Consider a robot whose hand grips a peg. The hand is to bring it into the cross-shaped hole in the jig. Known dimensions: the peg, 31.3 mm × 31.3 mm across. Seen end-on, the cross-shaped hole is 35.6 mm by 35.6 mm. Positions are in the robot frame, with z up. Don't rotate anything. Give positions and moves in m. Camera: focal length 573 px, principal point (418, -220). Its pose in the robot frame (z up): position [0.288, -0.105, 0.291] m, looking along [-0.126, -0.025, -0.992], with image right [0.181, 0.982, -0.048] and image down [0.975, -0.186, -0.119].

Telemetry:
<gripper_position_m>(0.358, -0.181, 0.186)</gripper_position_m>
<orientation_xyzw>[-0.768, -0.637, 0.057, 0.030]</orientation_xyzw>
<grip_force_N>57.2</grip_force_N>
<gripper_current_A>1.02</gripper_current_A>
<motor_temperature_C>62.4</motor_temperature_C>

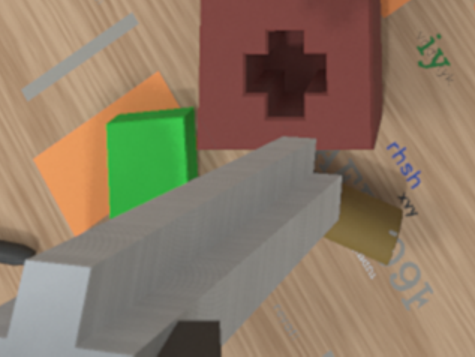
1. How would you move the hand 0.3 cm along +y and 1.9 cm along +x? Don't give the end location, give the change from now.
(0.019, 0.003, 0.000)
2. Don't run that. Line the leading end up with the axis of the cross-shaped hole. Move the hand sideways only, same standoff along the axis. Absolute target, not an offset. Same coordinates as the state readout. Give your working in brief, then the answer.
Now at (0.358, -0.181, 0.186)
Move by (-0.019, -0.016, 0.000)
x: 0.358 - 0.019 = 0.339
y: -0.181 - 0.016 = -0.197
z: 0.186 + 0.000 = 0.186
Final answer: (0.339, -0.197, 0.186)
